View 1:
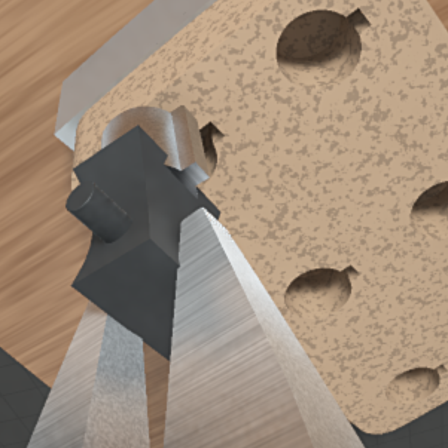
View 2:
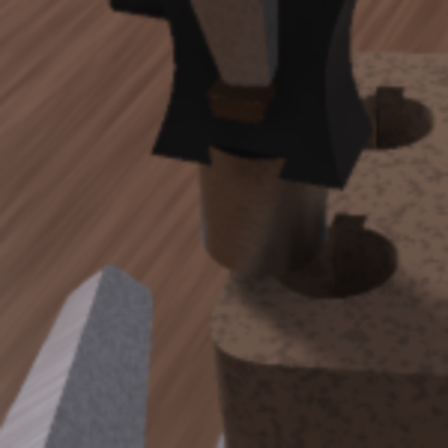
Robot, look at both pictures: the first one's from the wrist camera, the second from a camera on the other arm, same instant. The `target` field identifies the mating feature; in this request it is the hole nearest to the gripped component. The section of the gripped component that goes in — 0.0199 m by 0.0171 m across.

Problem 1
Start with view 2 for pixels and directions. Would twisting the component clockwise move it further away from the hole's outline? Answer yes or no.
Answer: Yes
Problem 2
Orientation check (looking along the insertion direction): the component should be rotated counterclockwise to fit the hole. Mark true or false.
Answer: True
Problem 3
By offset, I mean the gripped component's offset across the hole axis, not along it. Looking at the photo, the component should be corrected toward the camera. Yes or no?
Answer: Yes
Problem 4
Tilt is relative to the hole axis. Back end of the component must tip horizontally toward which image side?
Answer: Left
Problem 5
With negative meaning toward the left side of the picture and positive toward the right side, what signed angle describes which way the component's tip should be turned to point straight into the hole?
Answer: +4°
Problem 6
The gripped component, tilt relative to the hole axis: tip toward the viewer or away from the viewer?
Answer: Away
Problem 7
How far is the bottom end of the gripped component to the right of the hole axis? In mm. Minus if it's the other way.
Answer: -9.5
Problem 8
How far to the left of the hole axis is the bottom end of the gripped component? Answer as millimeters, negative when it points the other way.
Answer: +9.5
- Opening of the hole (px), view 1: (176, 160)
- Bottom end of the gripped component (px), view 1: (143, 140)
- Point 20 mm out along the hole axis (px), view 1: (182, 217)
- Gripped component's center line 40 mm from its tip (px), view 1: (159, 286)
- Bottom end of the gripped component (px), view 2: (264, 238)
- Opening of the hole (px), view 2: (335, 260)
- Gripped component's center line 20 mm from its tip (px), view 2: (263, 116)
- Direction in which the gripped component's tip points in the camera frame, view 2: [-0.05, 0.84, 0.55]
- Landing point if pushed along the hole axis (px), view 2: (266, 257)
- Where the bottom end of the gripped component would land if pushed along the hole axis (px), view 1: (143, 132)
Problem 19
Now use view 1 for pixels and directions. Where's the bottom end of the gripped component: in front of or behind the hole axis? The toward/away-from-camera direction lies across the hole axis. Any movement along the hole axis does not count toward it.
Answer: In front
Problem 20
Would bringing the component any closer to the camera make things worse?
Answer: Yes
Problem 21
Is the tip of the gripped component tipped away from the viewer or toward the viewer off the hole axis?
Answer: Toward
